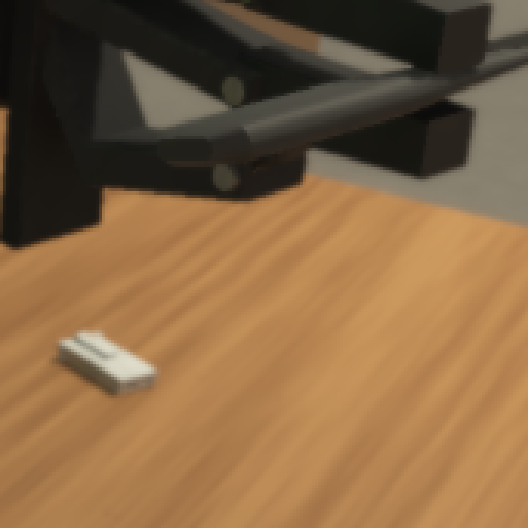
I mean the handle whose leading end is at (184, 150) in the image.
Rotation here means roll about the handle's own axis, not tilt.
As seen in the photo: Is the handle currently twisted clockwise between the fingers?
No
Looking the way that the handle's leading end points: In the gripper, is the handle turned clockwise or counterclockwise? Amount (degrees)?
Clockwise, 18.8°
